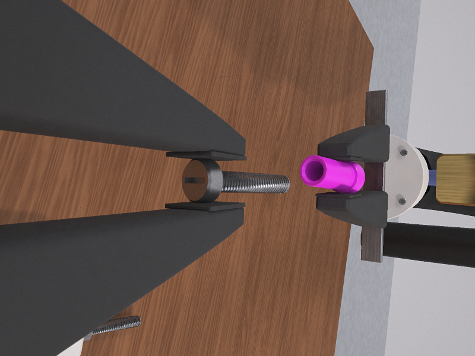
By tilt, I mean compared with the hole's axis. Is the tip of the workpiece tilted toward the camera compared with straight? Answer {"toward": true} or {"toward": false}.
{"toward": true}
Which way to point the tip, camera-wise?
Away from the camera.
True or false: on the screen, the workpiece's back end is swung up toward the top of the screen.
False
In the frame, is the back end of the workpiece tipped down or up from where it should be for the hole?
down
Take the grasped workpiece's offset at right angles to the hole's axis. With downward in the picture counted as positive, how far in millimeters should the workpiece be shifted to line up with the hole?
-8.1 mm
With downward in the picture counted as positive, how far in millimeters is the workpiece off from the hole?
+8.1 mm
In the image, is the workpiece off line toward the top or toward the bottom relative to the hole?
Toward the bottom
